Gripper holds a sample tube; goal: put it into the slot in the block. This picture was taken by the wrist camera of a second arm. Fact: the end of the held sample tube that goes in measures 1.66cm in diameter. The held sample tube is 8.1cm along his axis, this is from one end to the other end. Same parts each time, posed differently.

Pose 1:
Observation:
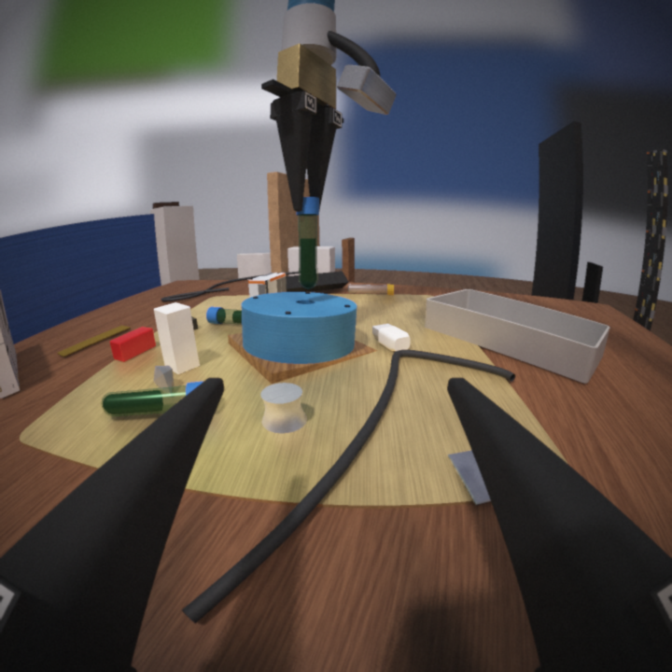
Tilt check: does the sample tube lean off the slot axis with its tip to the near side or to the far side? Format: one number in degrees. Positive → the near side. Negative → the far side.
3
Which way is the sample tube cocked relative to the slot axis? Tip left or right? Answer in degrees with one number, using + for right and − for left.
3
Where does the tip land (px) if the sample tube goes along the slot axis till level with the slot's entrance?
(308, 301)
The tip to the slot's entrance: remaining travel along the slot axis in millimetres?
12.0 mm

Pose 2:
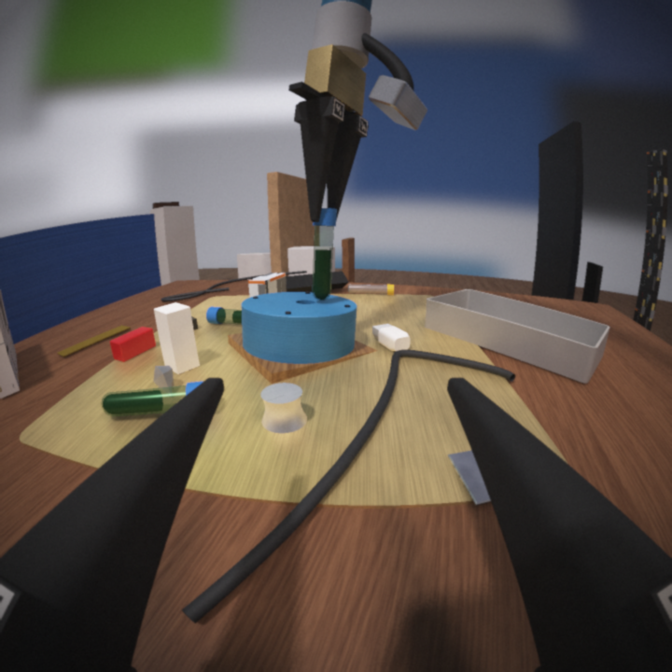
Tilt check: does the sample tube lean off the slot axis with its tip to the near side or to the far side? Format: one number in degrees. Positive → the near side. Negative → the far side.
0
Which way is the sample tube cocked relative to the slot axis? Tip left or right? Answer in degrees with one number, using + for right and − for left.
0
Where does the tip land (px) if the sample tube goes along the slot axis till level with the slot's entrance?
(321, 302)
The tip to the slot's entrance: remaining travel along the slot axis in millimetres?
2.4 mm

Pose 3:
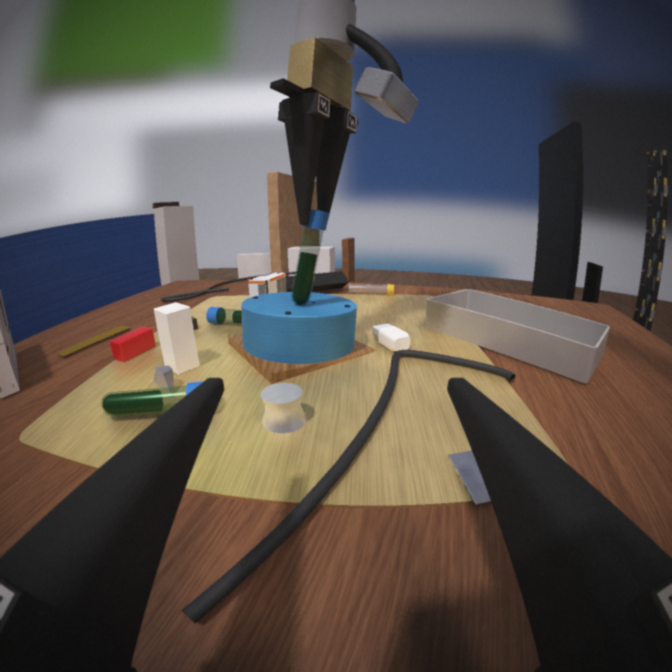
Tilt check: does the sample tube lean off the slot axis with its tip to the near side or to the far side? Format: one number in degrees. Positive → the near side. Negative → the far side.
-1
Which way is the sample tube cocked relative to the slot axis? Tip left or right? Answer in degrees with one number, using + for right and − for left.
-9
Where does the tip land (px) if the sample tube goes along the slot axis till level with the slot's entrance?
(299, 305)
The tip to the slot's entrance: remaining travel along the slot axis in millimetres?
0.4 mm

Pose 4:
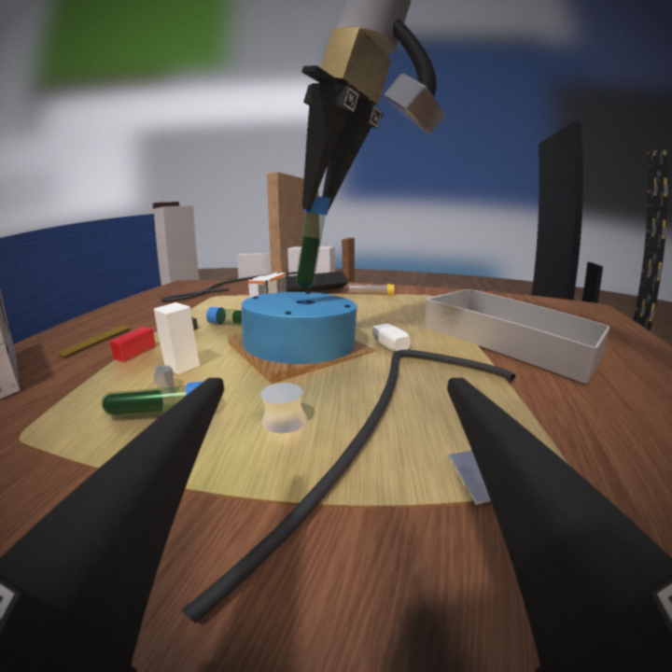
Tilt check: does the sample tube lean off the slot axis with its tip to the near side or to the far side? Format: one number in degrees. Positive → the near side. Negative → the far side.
-4
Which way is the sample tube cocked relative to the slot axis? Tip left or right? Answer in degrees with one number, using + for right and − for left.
-7
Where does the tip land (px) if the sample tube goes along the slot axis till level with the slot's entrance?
(303, 302)
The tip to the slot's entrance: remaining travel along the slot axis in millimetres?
13.2 mm

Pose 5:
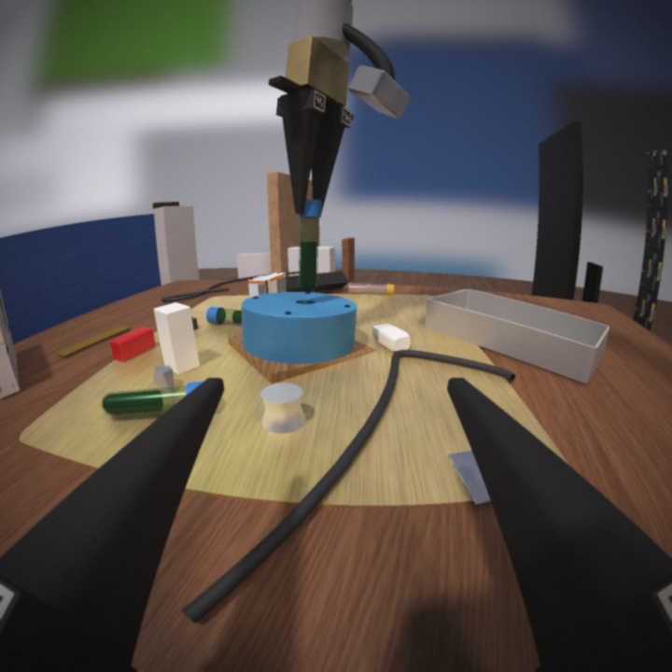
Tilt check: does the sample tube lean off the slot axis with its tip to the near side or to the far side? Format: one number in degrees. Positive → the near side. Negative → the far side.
2
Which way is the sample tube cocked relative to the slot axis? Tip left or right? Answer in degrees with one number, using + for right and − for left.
1
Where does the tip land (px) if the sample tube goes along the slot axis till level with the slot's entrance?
(307, 302)
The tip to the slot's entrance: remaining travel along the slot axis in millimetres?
9.4 mm

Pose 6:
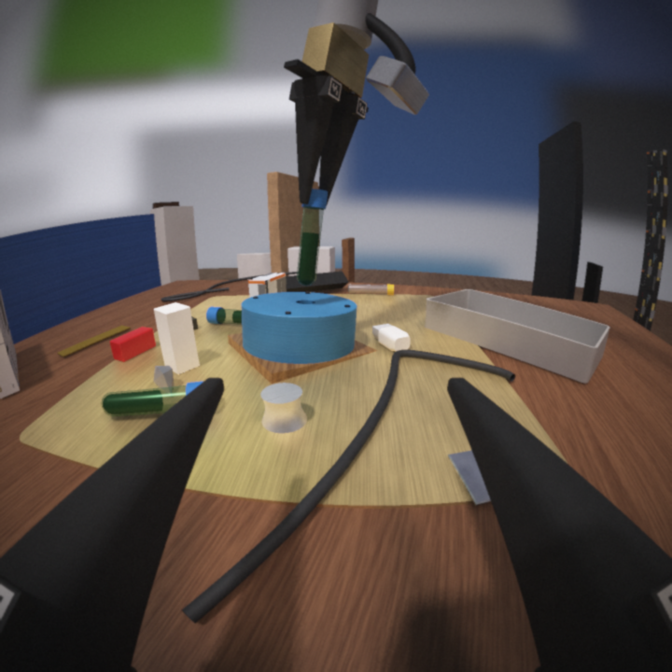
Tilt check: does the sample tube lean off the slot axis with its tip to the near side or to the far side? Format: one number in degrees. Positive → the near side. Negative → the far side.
2
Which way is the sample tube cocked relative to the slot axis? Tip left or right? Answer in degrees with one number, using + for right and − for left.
-4
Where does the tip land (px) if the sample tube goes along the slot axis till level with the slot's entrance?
(305, 305)
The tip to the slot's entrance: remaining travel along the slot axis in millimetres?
17.1 mm

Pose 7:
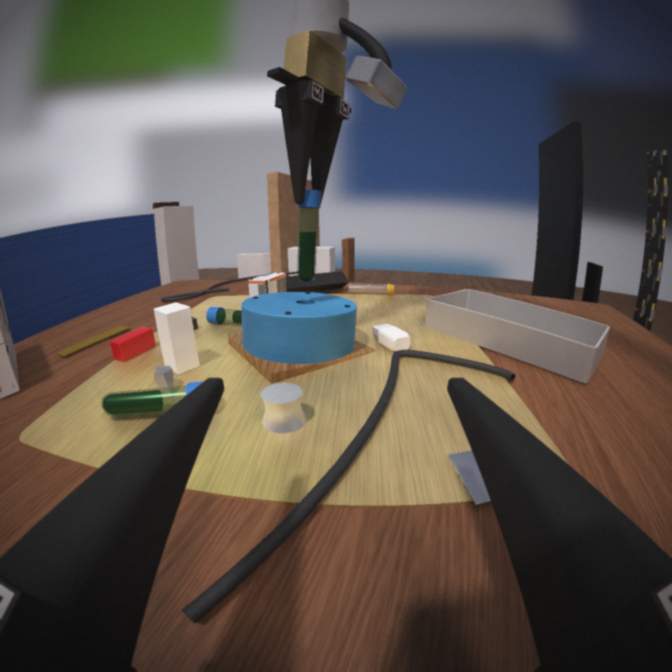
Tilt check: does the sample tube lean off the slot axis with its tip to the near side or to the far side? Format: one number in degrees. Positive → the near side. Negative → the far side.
0
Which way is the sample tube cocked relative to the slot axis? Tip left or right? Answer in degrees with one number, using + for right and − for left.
0
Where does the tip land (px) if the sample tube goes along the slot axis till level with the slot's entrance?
(305, 302)
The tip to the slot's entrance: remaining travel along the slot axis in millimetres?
17.8 mm

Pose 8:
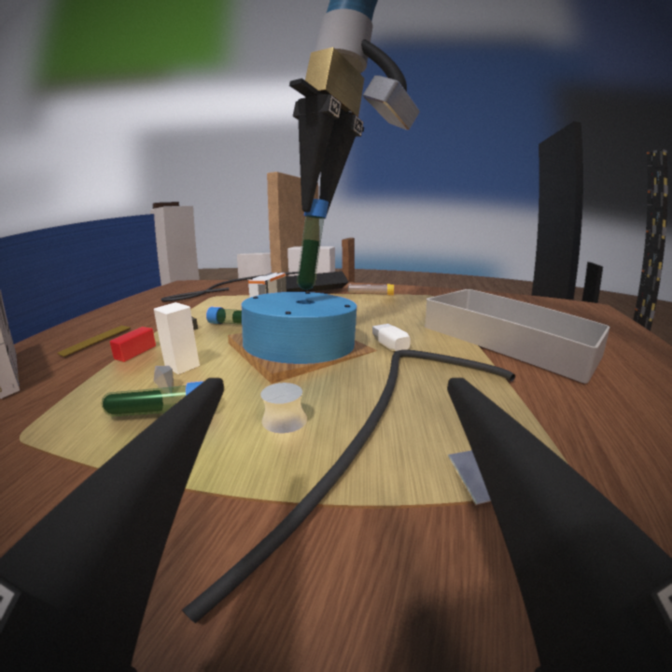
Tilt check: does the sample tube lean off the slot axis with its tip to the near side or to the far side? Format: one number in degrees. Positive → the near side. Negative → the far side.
4
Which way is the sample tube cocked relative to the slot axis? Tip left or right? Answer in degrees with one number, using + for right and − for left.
-6
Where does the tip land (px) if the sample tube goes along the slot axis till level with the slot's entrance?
(304, 301)
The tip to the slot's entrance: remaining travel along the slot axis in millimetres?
10.8 mm
